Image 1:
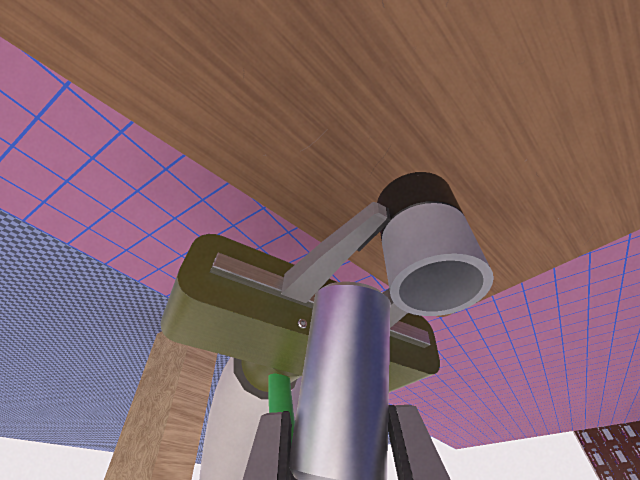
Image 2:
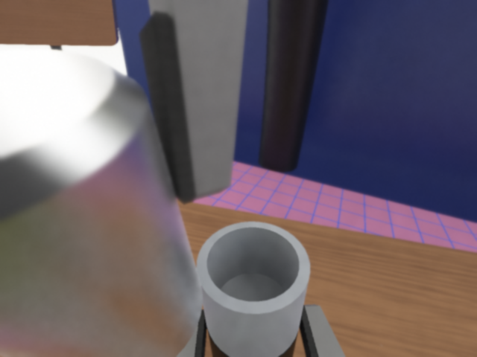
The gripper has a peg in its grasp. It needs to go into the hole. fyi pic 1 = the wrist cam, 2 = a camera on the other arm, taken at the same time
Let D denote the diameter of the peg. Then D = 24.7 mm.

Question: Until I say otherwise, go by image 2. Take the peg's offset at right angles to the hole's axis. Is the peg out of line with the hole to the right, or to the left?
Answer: left
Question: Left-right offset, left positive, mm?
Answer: 27.9 mm
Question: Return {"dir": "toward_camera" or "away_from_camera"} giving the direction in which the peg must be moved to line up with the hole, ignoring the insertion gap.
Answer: {"dir": "away_from_camera"}
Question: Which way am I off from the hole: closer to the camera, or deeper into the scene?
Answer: Closer to the camera.
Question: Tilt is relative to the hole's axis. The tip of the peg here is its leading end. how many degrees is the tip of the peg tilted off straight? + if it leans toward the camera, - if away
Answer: -15.5°
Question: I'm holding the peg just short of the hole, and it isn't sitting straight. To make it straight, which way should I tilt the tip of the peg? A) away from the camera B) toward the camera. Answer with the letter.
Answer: B
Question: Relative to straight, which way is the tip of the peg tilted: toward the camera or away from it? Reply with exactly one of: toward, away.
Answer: away
